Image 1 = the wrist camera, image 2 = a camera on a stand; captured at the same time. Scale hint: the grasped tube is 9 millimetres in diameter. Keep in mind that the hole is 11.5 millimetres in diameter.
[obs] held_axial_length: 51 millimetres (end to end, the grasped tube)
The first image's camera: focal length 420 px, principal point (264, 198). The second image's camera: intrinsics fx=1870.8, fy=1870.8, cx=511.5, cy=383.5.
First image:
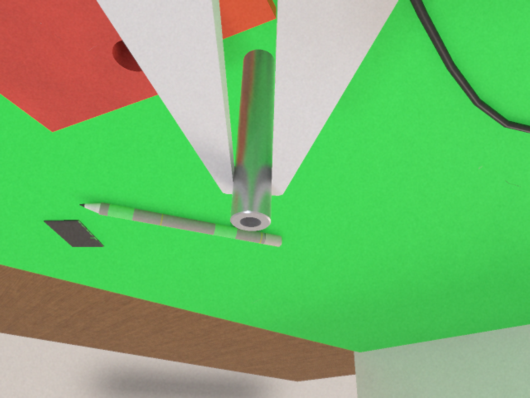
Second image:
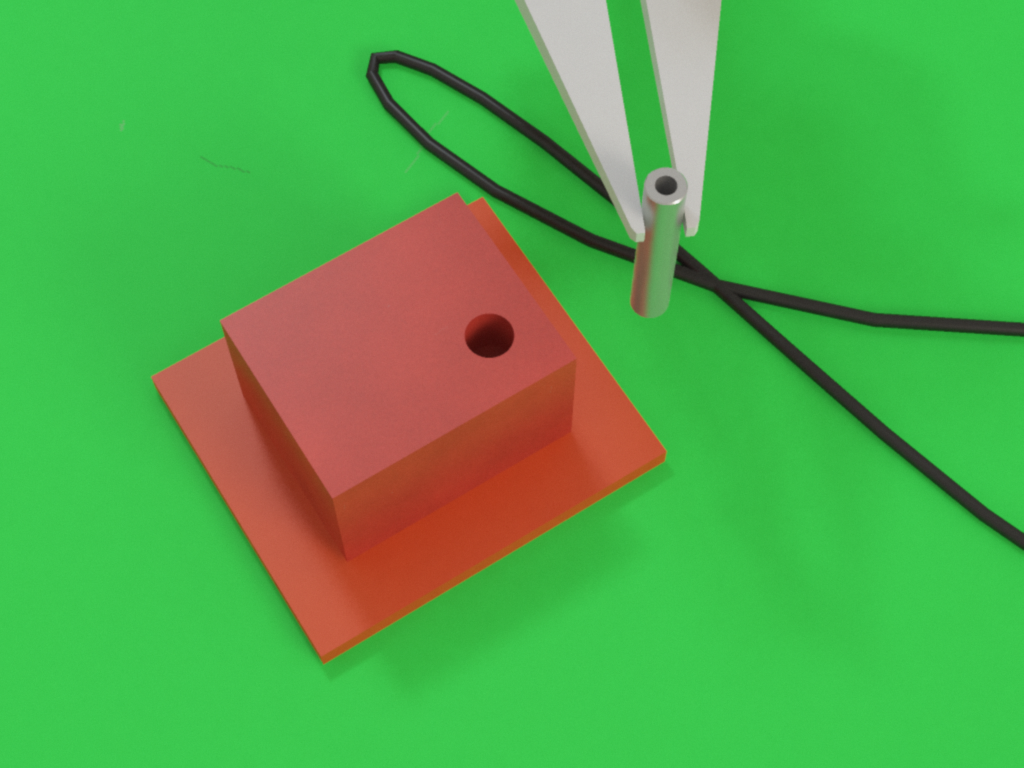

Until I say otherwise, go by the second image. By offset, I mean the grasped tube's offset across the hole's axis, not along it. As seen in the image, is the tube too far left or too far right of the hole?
Too far right
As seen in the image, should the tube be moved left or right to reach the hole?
Left
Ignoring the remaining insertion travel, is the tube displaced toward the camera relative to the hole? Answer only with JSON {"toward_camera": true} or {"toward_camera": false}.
{"toward_camera": false}
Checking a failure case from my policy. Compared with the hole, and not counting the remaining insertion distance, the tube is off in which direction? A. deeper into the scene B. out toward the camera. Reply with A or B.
A
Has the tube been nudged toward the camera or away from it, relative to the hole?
Away from it
